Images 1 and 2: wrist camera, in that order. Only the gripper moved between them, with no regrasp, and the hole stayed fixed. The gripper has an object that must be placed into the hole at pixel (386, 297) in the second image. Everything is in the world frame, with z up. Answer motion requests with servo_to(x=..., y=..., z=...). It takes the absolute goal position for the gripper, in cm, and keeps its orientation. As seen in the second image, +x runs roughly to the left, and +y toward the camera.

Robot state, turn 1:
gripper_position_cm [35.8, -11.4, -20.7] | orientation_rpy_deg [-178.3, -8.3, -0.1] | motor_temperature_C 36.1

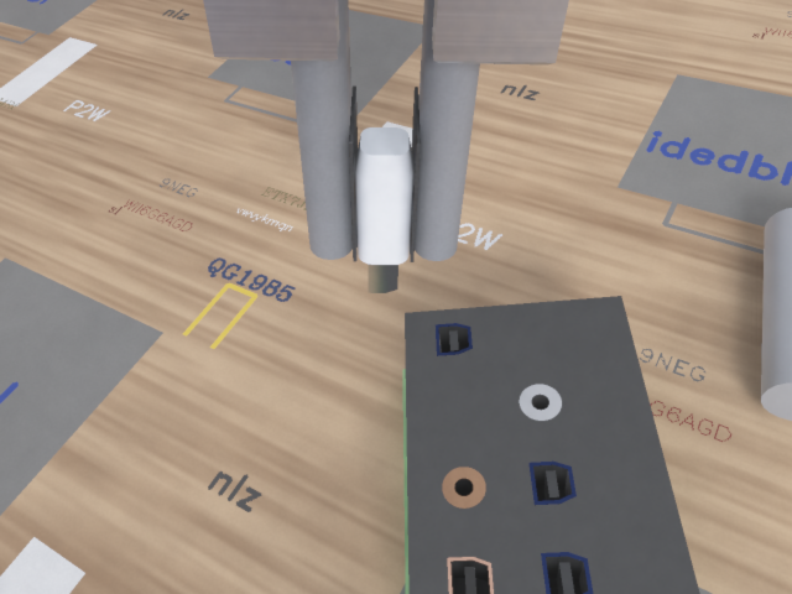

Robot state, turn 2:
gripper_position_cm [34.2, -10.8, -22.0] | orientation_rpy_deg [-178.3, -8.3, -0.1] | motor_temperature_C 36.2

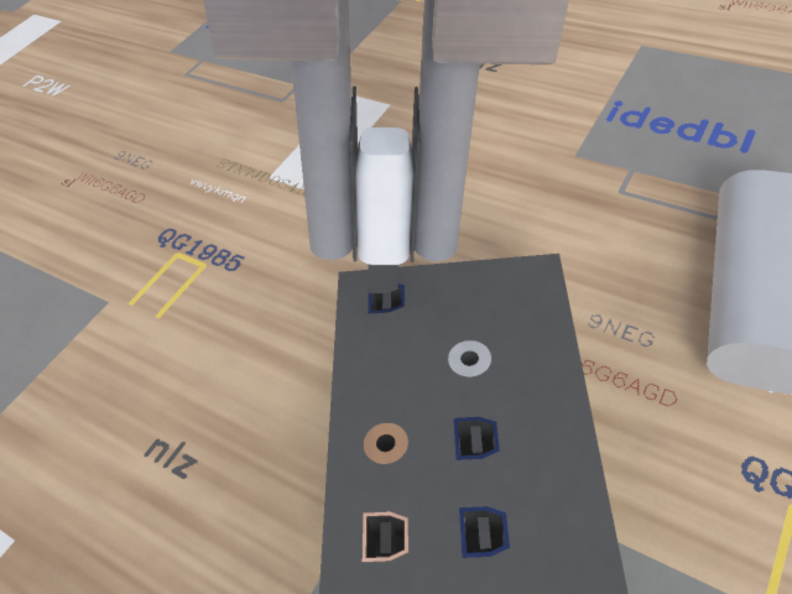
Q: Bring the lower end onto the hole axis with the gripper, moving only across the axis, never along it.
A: servo_to(x=34.2, y=-10.8, z=-22.0)

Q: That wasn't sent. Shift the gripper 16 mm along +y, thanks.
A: servo_to(x=34.2, y=-9.2, z=-22.0)

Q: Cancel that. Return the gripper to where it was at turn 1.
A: servo_to(x=35.8, y=-11.4, z=-20.7)

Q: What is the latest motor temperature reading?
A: 36.2 C
